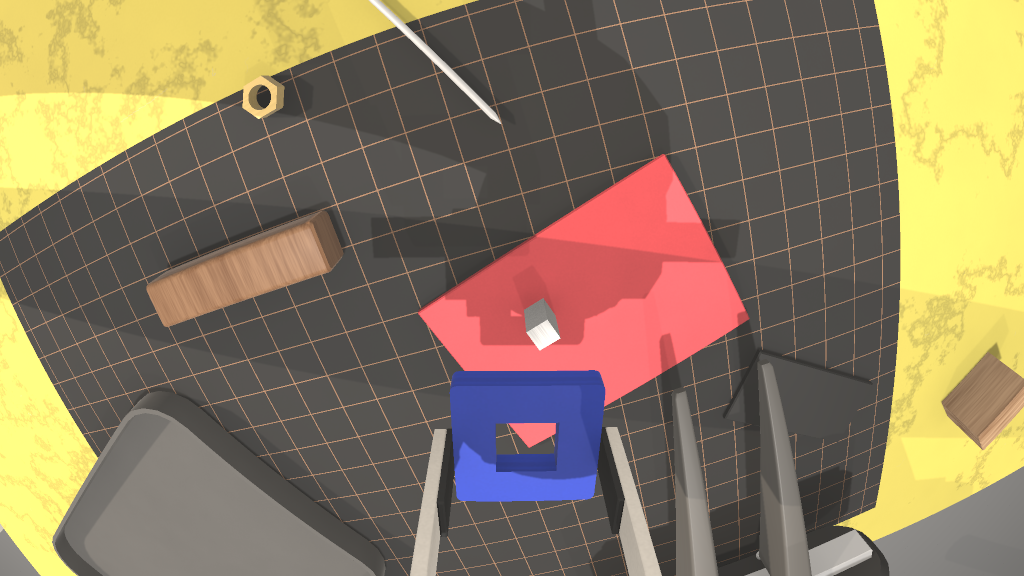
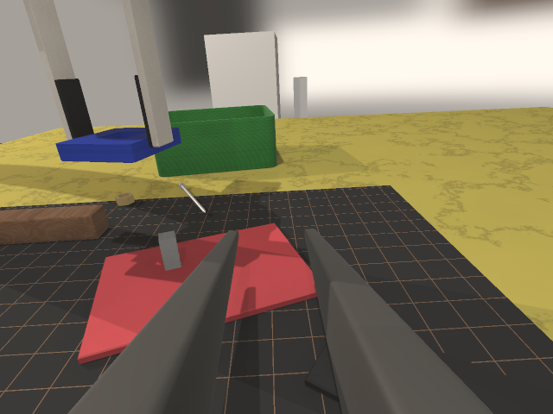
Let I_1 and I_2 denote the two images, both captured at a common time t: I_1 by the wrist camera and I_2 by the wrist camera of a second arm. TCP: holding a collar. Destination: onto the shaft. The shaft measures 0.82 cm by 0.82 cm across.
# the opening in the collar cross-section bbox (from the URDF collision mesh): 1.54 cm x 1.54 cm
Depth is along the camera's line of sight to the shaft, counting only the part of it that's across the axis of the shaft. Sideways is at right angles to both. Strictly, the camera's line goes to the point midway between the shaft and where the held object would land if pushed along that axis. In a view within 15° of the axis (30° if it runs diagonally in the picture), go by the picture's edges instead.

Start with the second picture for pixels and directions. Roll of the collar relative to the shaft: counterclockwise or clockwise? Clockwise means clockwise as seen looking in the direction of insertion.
Clockwise
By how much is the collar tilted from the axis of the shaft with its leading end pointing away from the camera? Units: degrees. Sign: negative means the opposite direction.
-1
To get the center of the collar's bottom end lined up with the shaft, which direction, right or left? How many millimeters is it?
Right, 9 mm
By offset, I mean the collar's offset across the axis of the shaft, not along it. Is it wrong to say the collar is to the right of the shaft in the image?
Yes
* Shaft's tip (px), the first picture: (543, 335)
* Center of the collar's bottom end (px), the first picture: (525, 431)
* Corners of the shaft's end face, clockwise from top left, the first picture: (526, 332), (547, 319), (560, 338), (539, 350)
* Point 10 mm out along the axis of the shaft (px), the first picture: (545, 349)
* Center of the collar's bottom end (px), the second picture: (126, 151)
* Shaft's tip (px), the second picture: (166, 235)
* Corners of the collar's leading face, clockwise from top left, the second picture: (59, 161), (120, 142), (183, 142), (134, 163)
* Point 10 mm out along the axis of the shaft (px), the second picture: (162, 218)
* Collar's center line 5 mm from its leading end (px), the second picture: (123, 140)
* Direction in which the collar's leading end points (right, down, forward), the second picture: [0.05, 0.91, 0.40]
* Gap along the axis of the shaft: 46 mm
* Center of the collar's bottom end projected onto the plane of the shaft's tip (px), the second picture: (147, 239)
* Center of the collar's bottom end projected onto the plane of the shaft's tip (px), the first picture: (519, 348)
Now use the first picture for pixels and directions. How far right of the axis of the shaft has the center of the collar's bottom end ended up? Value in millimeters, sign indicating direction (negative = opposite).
-8
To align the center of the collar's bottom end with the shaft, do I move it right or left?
Right
